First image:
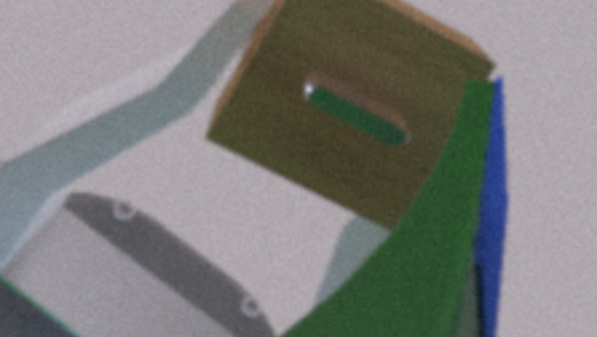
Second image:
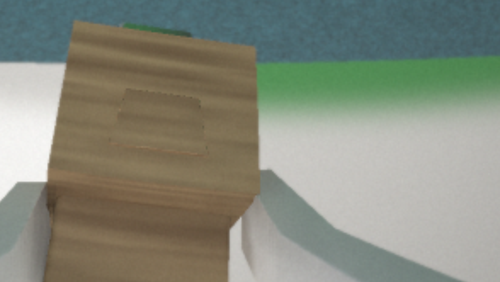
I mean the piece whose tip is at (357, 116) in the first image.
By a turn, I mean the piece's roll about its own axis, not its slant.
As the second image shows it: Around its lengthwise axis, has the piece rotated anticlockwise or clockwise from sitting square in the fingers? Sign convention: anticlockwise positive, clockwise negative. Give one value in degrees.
-10

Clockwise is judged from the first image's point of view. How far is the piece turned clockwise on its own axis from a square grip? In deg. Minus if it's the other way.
-10

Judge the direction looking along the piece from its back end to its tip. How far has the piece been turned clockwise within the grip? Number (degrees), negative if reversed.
+10

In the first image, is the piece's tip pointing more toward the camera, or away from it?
toward

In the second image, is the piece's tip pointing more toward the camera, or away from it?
away
